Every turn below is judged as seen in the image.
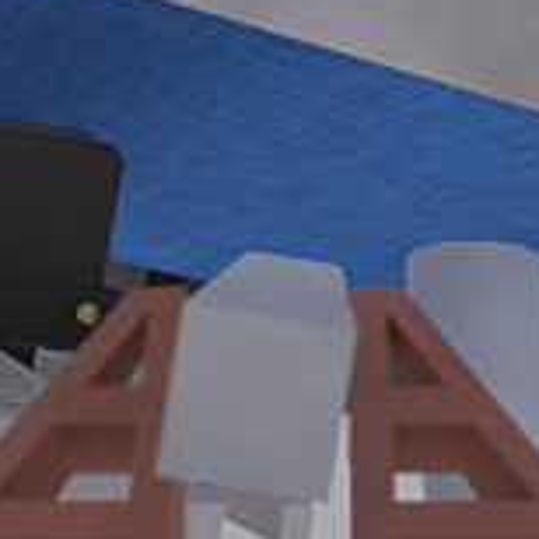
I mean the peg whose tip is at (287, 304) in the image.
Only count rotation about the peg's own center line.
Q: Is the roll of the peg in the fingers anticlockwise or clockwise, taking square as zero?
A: clockwise
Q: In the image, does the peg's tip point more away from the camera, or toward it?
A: away
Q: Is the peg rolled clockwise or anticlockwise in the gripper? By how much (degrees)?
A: 9 deg clockwise
